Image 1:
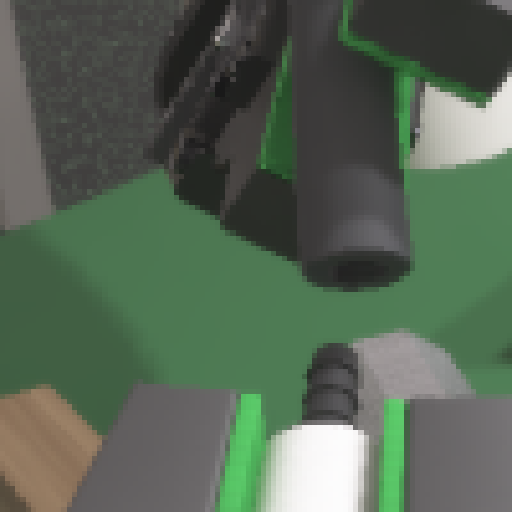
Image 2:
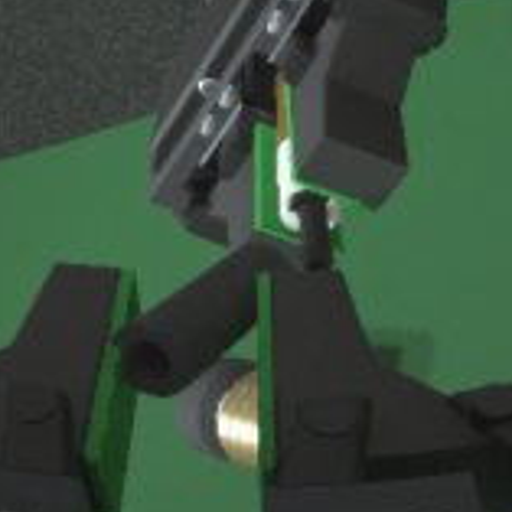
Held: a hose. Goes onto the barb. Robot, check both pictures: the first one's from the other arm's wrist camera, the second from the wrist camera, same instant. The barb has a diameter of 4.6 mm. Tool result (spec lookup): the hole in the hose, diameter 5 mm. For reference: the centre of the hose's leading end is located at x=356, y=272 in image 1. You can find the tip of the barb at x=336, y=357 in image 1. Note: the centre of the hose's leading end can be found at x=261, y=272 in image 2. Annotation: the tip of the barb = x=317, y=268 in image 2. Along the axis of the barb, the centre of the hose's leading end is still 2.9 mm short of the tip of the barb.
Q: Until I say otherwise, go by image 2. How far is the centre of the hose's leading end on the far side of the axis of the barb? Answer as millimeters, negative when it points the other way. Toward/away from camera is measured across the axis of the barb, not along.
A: -2
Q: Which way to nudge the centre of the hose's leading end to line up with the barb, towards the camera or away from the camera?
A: Away
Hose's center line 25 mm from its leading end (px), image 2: x=169, y=345
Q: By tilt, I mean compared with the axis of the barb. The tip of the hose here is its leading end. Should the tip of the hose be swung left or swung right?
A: It should be swung left.
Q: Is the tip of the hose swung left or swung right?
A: It's swung right.
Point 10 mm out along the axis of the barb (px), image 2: x=322, y=317
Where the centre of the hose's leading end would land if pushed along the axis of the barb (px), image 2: x=261, y=259
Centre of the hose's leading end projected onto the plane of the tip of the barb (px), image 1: x=354, y=293
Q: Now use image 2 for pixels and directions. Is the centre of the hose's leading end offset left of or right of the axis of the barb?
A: Left
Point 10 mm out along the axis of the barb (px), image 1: x=344, y=288
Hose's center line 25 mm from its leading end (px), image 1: x=339, y=33
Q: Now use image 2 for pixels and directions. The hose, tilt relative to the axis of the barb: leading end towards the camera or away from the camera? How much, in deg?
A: Away, 21.6°
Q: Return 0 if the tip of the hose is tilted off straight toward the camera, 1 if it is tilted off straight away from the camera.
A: 1
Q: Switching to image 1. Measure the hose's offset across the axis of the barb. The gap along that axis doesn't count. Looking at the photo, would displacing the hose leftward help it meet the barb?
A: Yes
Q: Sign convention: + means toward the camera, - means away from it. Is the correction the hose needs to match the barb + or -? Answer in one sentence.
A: The correction is -.
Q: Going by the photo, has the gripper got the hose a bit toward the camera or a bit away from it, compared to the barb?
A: A bit toward the camera, 8 mm.
